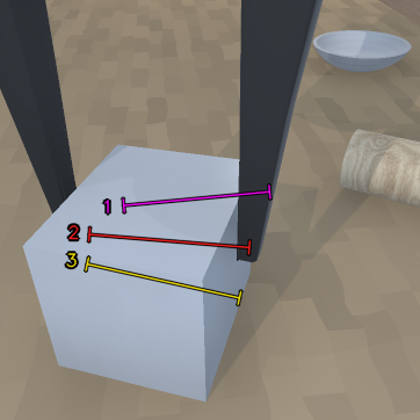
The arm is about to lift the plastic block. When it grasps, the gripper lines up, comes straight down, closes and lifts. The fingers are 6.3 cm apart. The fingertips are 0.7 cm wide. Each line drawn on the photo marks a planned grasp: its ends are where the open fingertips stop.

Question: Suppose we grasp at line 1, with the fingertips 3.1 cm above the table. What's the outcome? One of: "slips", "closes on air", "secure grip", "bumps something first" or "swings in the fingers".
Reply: bumps something first
